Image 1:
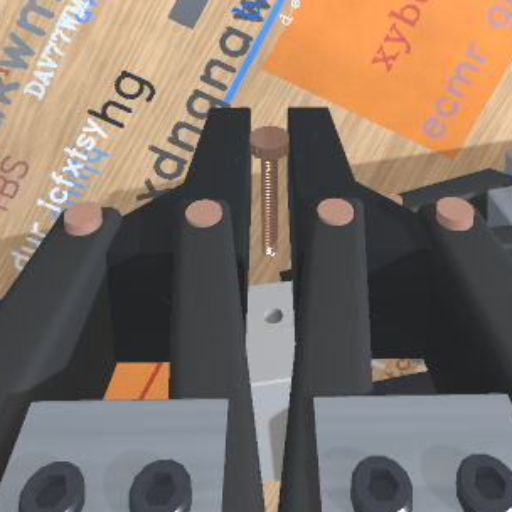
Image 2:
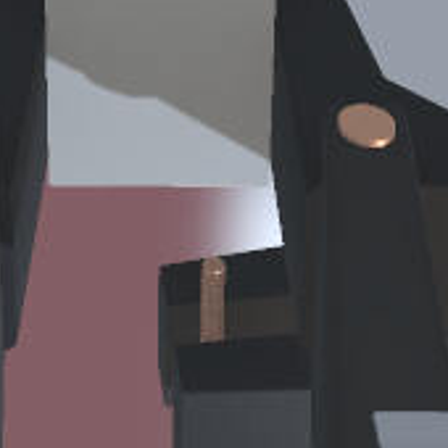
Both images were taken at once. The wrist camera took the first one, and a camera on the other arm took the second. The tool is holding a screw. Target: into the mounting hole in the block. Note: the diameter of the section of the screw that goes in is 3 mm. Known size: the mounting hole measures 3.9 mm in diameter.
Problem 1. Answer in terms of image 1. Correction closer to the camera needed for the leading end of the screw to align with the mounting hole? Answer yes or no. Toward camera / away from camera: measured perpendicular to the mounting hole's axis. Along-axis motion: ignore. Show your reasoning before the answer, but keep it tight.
Image 1: tip at (270, 250), mounting hole at (273, 315)
Image 2: tip at (213, 264), mounting hole at (136, 100)
Let g be the gap along the axis, d the offset away from image 1's camera, and s the offset to the right in image 1
s ≈ -0.5 mm
In image 1 it looks 10.0 mm out along the axis: 0.7 g + 0.72 d = 10.0
In image 2 it looks 10.0 mm across the axis (right is positive): -0.99 d + 0.12 s = 10.0
Solving: g = 24.7 mm, d = -10.2 mm
So: no

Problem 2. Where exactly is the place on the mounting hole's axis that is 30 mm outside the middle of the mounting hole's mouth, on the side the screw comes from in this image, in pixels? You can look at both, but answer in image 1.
(272, 188)

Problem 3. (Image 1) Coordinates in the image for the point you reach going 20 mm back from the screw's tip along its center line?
(269, 151)

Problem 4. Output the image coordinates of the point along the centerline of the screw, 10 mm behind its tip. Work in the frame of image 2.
(212, 329)

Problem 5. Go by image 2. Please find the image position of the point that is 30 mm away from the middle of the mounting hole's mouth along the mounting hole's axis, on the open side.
(136, 309)

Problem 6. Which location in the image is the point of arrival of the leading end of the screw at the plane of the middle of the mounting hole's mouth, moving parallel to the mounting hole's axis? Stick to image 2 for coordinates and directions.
(217, 91)

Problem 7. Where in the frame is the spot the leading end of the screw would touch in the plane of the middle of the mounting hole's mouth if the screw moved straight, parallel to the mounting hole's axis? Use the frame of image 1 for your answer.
(270, 360)

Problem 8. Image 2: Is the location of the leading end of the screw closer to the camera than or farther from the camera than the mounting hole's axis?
farther

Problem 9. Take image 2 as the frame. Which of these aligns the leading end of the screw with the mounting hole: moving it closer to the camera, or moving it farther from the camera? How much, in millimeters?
closer, 2.1 mm
